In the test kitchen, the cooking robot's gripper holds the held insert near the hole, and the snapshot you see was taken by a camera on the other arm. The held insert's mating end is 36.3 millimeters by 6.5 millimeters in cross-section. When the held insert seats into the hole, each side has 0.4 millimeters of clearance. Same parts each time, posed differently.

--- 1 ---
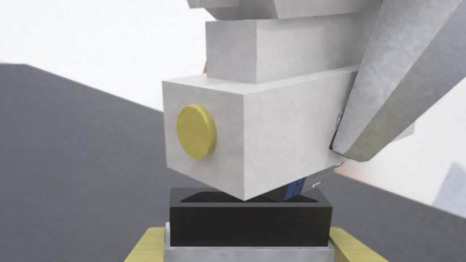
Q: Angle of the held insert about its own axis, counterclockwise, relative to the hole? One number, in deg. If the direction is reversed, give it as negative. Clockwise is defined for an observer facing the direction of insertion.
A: 36

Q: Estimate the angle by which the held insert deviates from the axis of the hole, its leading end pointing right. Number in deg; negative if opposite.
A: 3

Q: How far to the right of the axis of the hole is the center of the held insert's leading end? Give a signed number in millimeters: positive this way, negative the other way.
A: 12

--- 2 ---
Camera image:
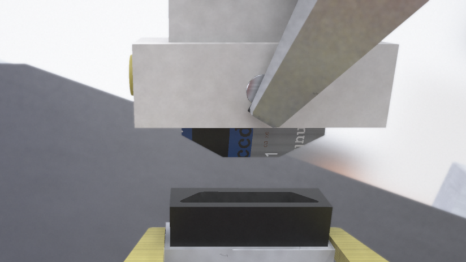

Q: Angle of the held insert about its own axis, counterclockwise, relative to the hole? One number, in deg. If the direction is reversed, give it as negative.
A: 0

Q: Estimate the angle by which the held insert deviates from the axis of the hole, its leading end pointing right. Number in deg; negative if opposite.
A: 0

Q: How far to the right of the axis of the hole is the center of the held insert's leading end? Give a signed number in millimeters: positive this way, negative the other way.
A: 0

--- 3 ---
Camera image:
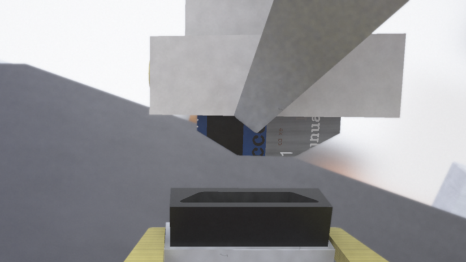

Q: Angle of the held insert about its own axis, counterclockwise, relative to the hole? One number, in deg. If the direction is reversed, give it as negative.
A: -8

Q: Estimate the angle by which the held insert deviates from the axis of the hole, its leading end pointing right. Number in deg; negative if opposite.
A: 2

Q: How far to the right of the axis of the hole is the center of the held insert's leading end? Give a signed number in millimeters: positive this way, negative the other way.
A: 4

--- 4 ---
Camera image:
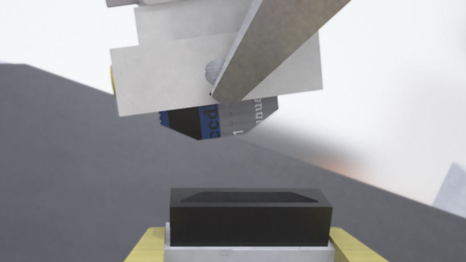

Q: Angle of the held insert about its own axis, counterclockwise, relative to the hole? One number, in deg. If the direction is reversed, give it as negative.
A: 2

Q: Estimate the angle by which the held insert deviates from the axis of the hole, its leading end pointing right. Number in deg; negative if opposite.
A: 9

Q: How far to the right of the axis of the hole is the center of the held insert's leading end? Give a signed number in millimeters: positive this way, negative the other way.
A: -8

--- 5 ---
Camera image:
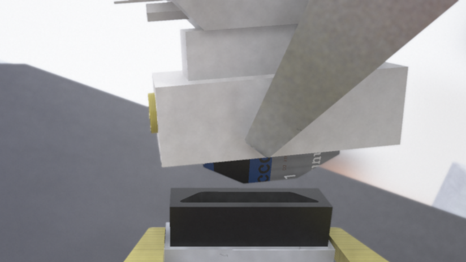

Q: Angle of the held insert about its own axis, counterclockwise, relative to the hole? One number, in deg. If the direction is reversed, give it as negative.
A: 5

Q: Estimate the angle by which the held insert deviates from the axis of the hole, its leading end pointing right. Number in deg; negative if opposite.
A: 4

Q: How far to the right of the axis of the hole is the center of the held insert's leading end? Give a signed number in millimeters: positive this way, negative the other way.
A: 5

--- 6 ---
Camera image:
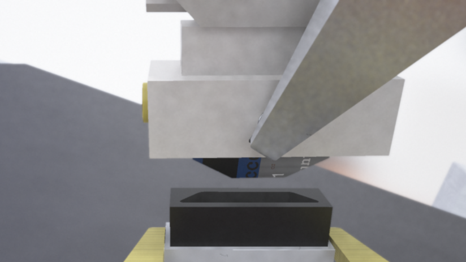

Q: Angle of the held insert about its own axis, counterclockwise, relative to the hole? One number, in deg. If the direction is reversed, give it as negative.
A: 2

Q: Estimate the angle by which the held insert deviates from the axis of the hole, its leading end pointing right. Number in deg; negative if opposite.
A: -1

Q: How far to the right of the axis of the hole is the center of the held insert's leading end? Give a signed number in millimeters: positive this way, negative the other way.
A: 2

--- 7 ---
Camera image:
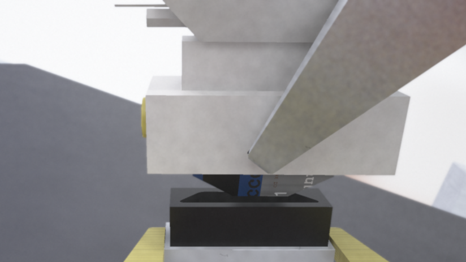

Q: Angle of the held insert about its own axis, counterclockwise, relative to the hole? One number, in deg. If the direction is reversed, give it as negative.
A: 0

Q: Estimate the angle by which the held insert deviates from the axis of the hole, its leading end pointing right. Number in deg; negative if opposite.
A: -1

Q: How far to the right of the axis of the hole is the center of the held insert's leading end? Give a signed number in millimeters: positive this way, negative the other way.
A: 3

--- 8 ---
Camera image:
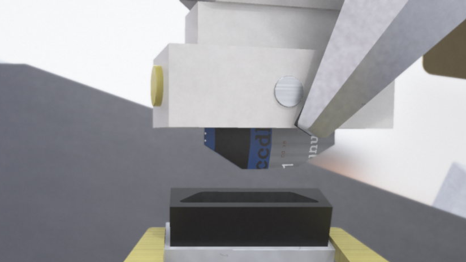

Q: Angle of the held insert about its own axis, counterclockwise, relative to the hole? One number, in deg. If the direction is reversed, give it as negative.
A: 12

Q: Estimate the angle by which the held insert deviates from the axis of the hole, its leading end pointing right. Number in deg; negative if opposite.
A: 3

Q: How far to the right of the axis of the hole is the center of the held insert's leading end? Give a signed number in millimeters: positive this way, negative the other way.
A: 5
